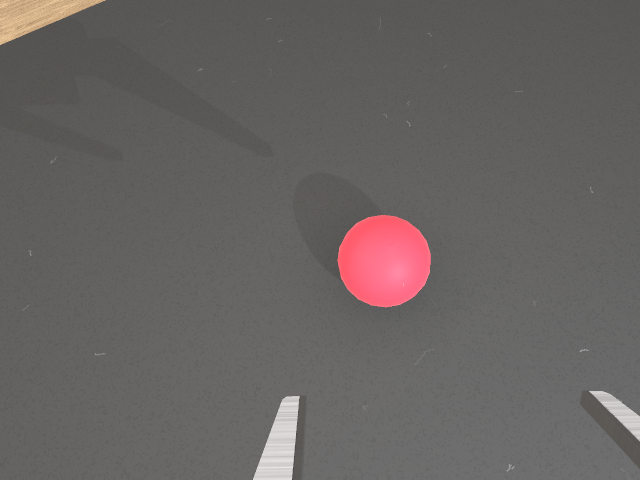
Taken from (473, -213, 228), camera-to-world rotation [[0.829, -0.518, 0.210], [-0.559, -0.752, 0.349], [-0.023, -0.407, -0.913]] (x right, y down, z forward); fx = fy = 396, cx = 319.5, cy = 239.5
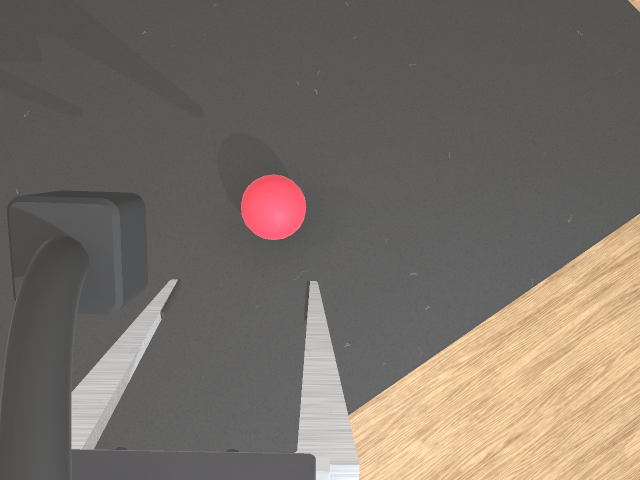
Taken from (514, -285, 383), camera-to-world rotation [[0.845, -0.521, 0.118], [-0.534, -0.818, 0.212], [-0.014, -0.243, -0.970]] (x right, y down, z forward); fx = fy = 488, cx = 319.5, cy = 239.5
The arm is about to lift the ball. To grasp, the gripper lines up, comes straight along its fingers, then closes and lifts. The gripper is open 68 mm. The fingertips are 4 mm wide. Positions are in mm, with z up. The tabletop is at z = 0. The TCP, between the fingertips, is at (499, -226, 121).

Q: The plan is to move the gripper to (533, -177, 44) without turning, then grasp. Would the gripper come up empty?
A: Yes

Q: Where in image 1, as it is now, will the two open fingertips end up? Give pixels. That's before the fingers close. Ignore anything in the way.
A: (318, 275) and (457, 272)

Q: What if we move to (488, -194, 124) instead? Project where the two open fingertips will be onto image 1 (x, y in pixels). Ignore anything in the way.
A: (207, 319) and (464, 314)

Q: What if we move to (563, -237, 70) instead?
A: (465, 331) and (639, 328)
